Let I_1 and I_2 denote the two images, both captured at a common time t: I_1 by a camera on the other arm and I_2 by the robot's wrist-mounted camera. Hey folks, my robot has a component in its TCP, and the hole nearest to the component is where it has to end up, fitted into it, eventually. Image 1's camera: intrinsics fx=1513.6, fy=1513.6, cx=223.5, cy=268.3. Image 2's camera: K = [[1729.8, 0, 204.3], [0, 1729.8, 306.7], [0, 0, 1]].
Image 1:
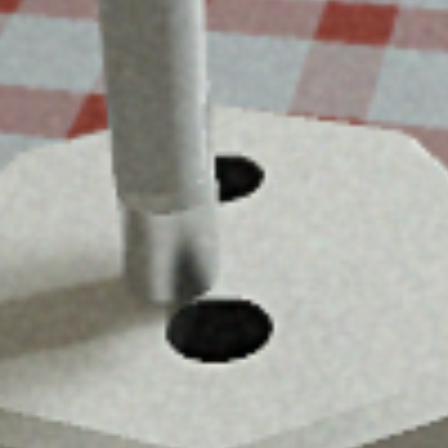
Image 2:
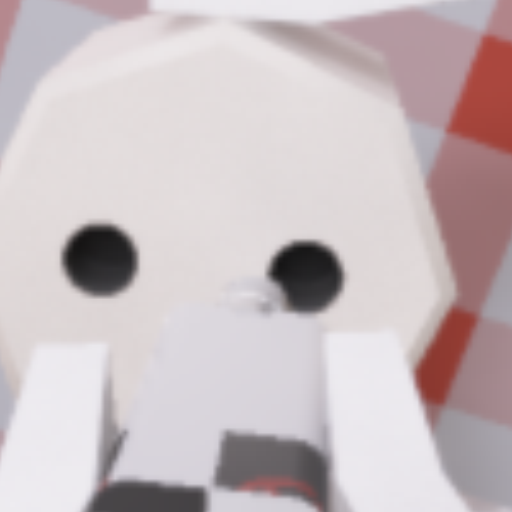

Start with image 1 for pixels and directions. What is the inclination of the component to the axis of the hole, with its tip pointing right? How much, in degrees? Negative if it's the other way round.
-1
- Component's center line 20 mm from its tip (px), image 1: [157, 72]
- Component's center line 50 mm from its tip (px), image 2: [225, 442]

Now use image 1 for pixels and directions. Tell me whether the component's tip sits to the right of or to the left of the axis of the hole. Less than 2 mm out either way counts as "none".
Left

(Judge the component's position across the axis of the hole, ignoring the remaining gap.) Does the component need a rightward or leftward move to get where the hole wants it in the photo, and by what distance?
Rightward, 3.7 mm
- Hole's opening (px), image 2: [305, 277]
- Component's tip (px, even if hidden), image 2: [253, 309]
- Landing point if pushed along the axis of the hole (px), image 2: [253, 305]
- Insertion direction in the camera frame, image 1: [0.06, 0.81, 0.58]
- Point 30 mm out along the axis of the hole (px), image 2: [304, 350]
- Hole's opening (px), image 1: [219, 329]
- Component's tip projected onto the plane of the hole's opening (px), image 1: [173, 291]

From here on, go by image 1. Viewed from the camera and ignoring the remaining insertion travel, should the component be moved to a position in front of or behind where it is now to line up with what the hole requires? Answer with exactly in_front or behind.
in_front
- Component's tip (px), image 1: [172, 276]
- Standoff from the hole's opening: 1.6 mm
